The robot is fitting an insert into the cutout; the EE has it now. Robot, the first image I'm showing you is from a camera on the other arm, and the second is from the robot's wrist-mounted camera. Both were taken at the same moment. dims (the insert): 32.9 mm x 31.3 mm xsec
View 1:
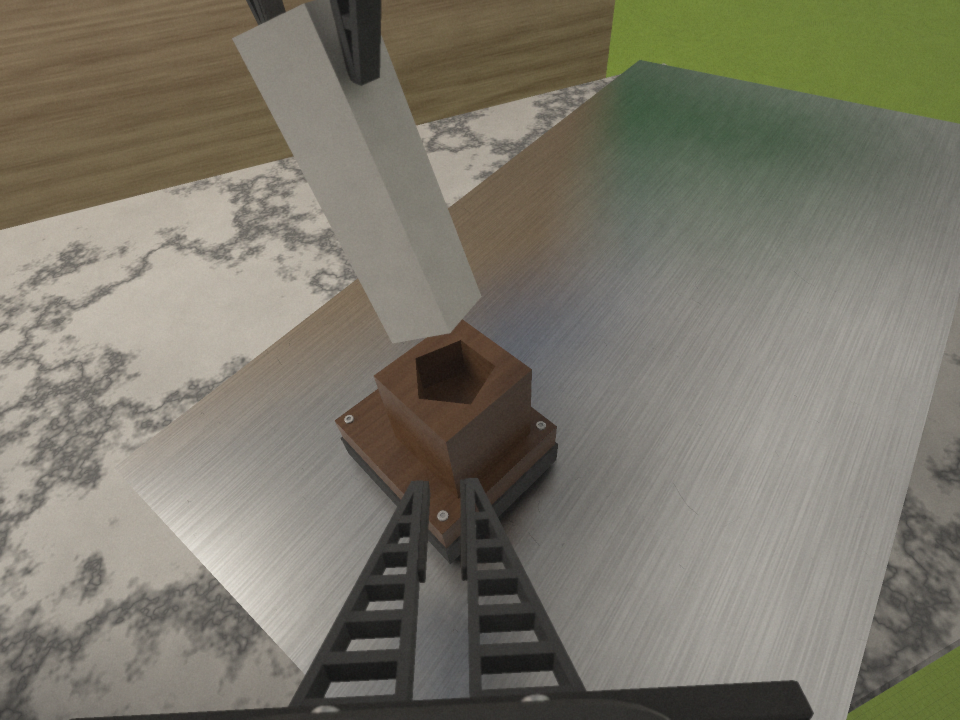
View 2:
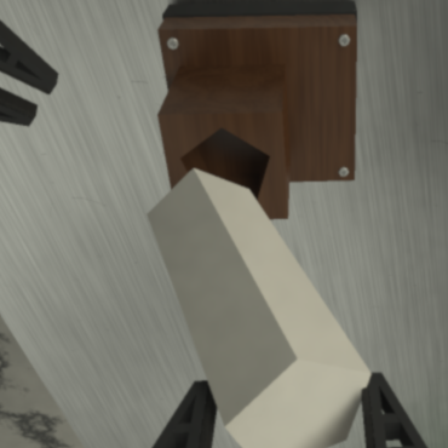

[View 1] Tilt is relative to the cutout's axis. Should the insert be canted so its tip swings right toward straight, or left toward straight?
Left
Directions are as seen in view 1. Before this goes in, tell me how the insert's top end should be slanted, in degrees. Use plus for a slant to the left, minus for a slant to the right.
-13°
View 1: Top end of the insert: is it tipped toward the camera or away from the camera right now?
away
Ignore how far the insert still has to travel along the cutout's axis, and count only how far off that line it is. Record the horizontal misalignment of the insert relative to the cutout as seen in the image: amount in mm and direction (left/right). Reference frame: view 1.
3.3 mm left
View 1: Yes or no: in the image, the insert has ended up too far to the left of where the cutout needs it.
Yes
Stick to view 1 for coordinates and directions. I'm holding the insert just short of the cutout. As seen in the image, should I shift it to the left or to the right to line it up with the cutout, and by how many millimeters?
To the right, 3.3 mm
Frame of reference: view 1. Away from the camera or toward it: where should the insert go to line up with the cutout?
Away from it
